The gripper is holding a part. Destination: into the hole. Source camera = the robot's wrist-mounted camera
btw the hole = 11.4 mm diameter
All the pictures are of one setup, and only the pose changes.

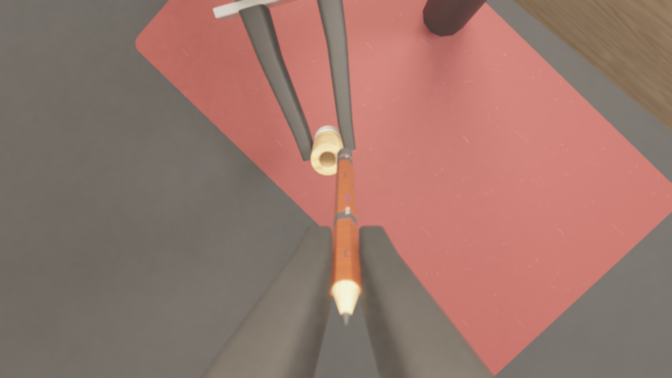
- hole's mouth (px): (327, 160)
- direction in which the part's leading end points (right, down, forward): [0.02, -0.43, 0.90]
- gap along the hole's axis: 11.0 mm

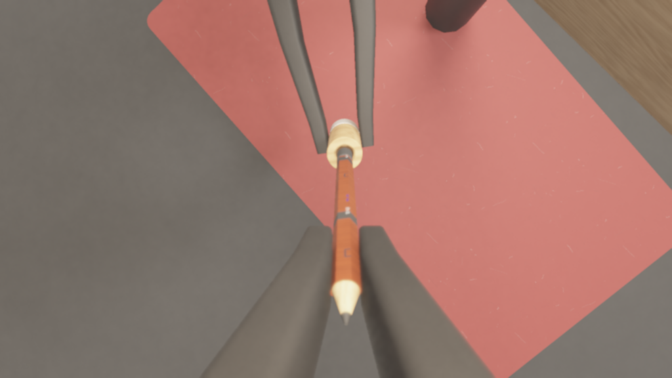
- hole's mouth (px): (344, 154)
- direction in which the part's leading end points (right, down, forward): [0.02, -0.43, 0.90]
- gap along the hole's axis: 0.2 mm

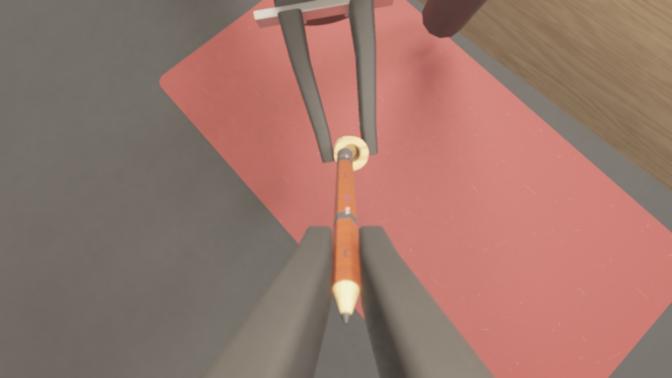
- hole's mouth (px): (351, 154)
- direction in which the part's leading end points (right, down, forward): [0.02, -0.43, 0.90]
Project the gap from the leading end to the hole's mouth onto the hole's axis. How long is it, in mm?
Hard to tell from nearly end-on: roughly 0 to 21 mm. A look from the side would settle it.

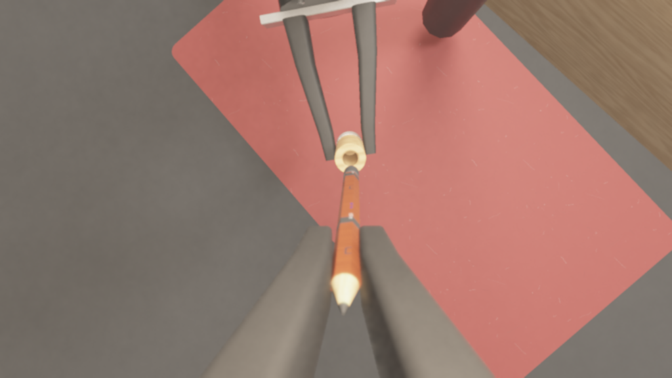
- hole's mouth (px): (350, 158)
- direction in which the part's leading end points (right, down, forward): [0.06, -0.32, 0.94]
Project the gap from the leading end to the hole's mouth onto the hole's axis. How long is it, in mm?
Hard to tell at this size: roughly 22 to 47 mm. A closer look would settle it.
